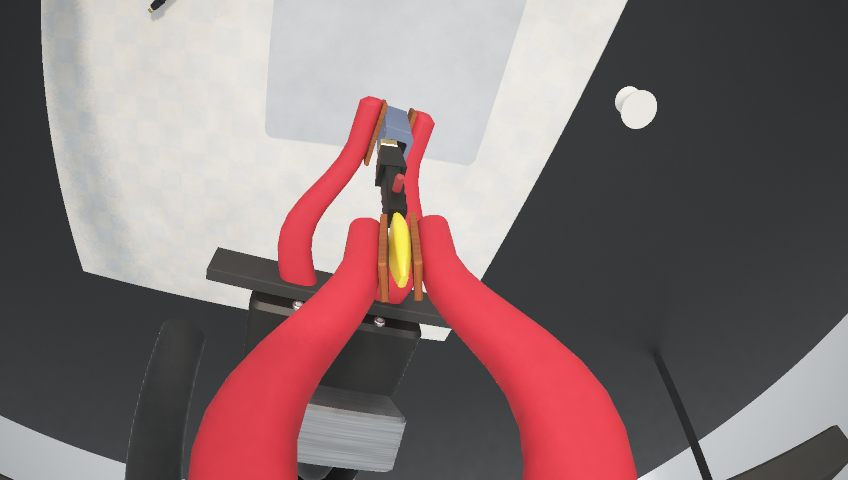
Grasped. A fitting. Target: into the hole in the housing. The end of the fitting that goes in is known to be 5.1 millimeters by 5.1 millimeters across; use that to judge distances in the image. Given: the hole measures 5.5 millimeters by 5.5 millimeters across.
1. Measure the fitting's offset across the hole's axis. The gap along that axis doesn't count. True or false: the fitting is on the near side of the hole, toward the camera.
True
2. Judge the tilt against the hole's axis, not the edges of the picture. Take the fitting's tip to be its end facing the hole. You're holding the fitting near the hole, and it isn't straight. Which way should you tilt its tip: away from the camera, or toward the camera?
away
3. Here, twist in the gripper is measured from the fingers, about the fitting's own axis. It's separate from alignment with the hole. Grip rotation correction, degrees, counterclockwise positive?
+14°
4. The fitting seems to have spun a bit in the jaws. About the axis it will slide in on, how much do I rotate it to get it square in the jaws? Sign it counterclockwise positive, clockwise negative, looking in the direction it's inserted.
14°
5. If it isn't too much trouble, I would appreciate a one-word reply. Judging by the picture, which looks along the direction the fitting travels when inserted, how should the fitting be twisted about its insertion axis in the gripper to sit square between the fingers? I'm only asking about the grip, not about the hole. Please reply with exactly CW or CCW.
CCW
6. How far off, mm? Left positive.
2 mm
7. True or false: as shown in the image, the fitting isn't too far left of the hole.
False
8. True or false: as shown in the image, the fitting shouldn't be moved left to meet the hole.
True
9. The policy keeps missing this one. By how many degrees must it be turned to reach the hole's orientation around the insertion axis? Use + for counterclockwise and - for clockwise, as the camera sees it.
-8°
